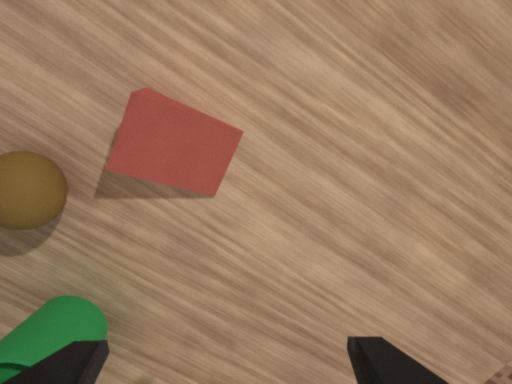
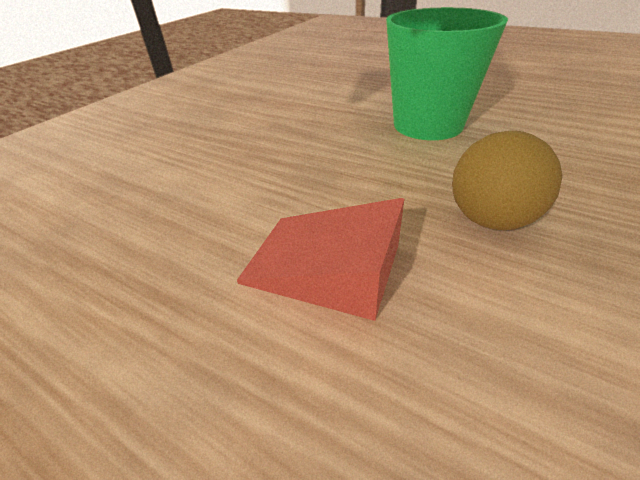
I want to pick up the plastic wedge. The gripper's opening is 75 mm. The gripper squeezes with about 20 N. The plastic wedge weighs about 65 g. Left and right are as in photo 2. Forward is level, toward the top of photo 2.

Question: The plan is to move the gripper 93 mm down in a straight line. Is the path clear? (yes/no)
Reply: yes
